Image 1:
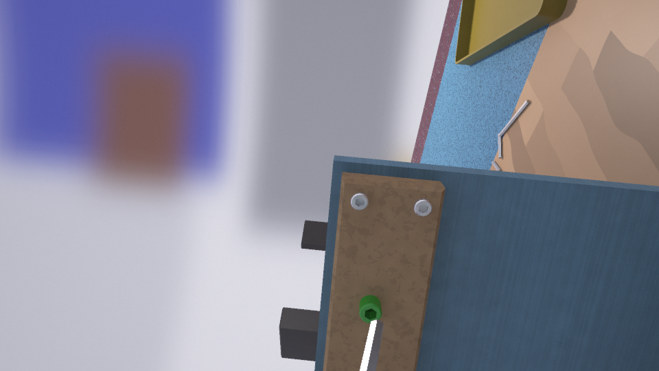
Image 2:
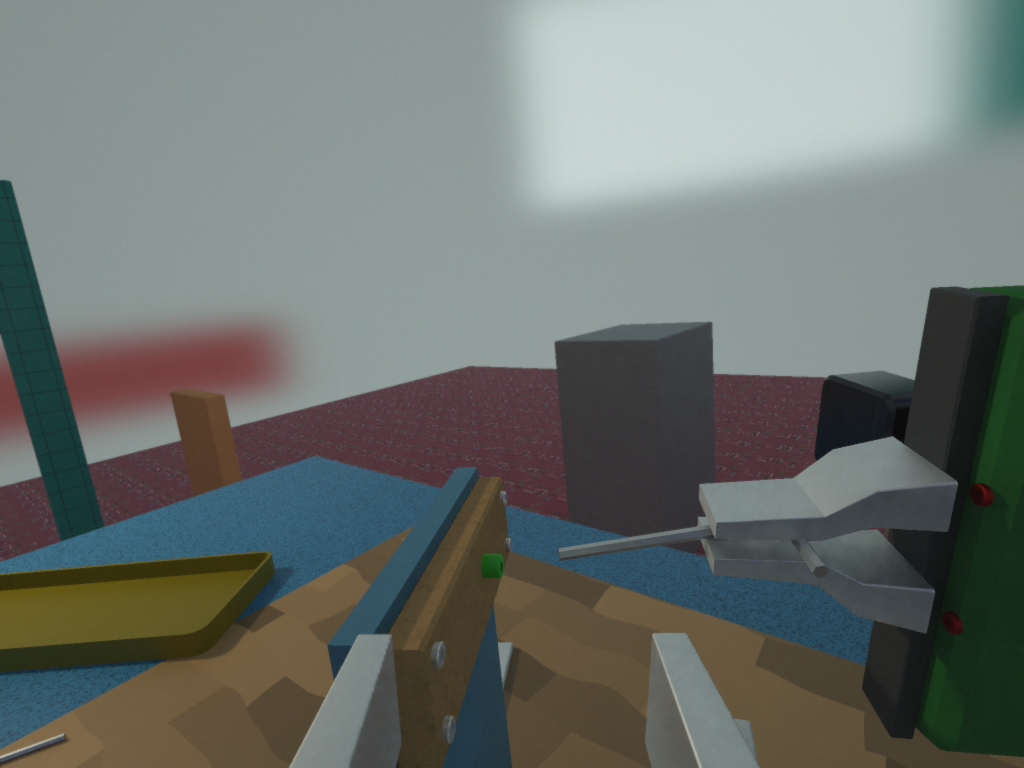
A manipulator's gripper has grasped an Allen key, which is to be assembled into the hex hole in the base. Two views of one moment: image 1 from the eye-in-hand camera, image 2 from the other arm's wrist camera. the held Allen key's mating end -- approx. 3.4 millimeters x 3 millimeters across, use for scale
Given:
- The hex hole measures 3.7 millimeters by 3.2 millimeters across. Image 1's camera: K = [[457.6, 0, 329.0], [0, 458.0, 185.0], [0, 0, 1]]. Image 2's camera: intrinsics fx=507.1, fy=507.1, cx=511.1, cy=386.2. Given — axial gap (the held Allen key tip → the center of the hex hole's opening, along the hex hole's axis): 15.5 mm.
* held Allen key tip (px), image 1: [377, 324]
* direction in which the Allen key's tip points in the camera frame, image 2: [-0.96, 0.22, 0.20]
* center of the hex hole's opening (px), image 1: [370, 314]
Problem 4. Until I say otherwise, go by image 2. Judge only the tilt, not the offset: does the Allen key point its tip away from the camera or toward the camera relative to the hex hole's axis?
away
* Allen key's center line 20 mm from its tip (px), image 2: [630, 543]
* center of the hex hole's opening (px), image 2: [501, 566]
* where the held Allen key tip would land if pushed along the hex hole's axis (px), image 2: [506, 554]
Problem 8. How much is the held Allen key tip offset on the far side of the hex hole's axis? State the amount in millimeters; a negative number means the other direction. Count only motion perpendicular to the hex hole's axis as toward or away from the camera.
+5.8
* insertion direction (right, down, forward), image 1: [0.05, -0.27, 0.96]
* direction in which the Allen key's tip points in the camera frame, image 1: [0.21, -0.24, 0.95]
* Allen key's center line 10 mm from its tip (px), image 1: [372, 348]
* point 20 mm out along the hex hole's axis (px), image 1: [373, 359]
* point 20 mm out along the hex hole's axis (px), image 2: [574, 566]
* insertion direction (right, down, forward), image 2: [-0.98, 0.06, 0.17]
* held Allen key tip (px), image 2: [559, 554]
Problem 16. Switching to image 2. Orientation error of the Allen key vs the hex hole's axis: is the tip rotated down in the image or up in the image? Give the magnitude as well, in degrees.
down, 7.9°
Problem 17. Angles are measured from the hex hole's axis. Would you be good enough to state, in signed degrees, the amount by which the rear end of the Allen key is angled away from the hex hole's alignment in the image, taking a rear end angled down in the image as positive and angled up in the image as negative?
-7.9°
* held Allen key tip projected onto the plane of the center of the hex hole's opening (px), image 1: [374, 293]
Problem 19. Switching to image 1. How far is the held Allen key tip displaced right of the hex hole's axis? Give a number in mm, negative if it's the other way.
+1.5
